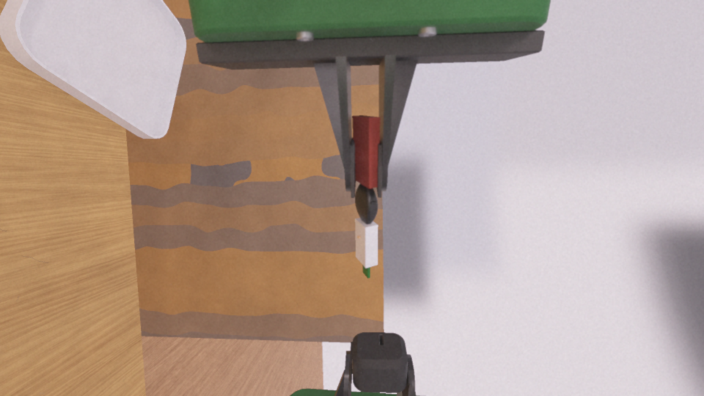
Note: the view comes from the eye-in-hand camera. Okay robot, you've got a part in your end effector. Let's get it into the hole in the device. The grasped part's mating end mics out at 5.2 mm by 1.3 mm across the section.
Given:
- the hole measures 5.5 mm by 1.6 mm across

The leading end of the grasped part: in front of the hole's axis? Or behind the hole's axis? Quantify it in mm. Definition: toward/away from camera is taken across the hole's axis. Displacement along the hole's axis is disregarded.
behind, 6.4 mm
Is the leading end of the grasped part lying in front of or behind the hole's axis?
behind
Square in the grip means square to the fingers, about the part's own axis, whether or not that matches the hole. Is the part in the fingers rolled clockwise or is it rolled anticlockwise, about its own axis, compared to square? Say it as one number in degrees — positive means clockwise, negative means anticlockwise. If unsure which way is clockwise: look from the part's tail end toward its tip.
-26
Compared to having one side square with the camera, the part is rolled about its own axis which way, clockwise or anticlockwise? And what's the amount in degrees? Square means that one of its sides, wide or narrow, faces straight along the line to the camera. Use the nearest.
anticlockwise, 27 degrees
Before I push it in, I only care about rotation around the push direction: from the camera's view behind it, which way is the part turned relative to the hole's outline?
Counterclockwise
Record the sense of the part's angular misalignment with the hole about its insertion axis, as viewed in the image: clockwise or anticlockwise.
anticlockwise
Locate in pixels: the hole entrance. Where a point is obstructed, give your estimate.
(381, 339)
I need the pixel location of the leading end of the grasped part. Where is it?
(366, 275)
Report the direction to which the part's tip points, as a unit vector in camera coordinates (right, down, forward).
[0.02, 0.94, 0.33]
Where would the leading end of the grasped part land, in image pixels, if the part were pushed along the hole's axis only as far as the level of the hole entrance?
(366, 327)
